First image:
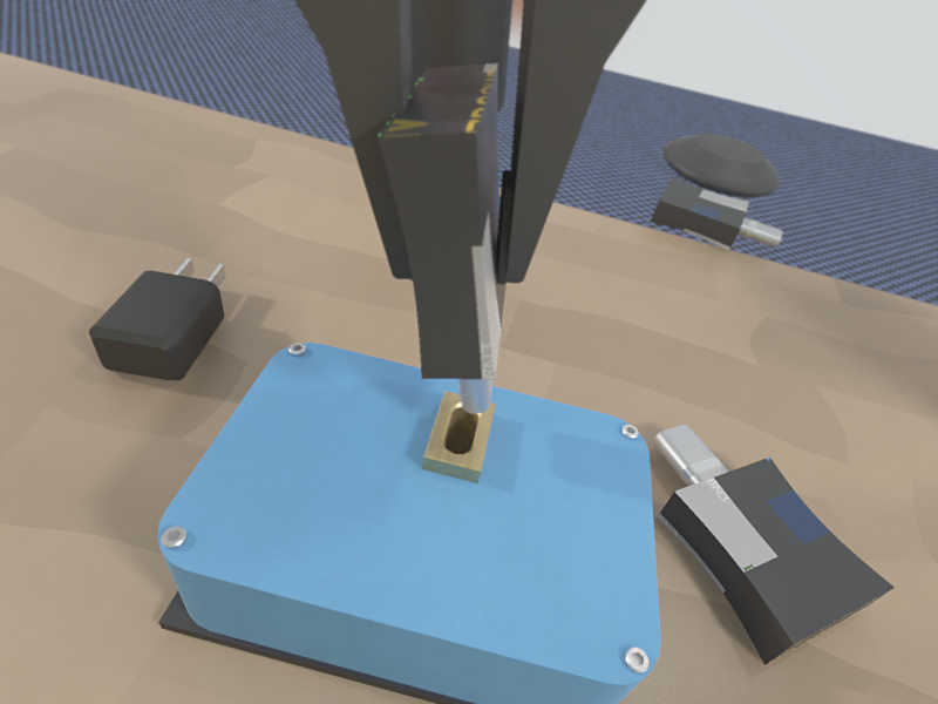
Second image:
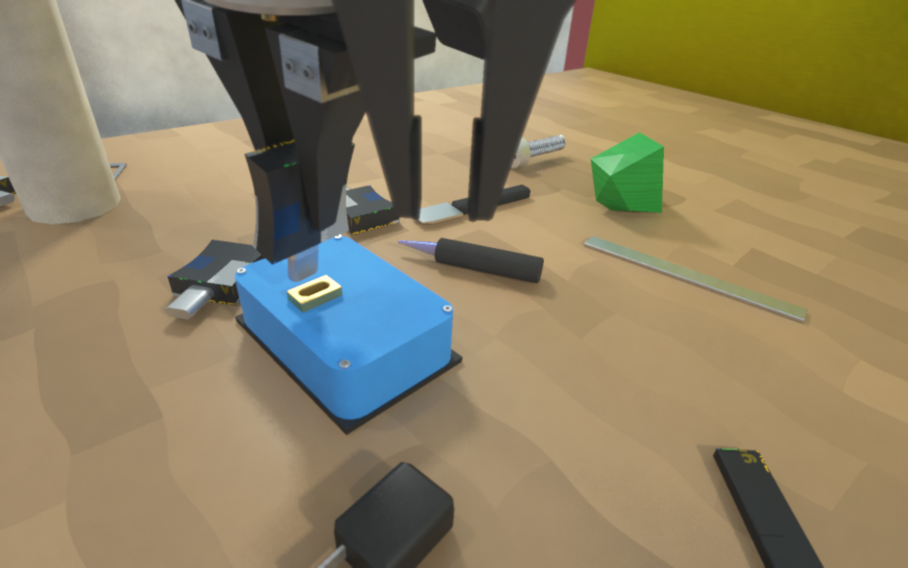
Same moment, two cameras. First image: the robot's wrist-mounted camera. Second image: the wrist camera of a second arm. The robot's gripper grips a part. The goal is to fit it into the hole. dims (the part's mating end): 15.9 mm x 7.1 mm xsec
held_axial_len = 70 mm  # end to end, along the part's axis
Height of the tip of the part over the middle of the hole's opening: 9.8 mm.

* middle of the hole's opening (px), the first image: [462, 427]
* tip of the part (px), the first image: [477, 392]
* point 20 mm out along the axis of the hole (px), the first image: [474, 372]
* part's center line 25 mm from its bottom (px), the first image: [469, 310]
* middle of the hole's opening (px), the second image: [314, 288]
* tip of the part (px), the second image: [303, 273]
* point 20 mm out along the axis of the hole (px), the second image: [310, 254]
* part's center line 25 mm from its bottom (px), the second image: [302, 235]
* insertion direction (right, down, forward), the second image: [-0.05, 0.83, 0.55]
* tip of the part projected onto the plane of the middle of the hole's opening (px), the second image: [305, 290]
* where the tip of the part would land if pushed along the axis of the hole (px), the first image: [471, 418]

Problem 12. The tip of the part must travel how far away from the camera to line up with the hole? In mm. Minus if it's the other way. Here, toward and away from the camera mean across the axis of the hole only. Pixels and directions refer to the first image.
-3.9

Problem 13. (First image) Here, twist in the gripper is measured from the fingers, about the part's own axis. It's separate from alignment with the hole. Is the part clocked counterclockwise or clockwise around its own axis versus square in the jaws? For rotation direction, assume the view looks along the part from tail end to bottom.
clockwise

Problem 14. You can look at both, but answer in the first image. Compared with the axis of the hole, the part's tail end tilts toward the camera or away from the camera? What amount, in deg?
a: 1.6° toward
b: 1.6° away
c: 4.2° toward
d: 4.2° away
b

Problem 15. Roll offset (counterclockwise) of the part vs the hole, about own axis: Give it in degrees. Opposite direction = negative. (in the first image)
+4.4

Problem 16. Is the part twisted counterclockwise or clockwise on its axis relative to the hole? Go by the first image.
counterclockwise

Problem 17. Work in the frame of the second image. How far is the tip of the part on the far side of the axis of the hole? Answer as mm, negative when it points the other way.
-0.2

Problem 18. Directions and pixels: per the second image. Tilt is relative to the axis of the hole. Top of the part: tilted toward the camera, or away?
Toward
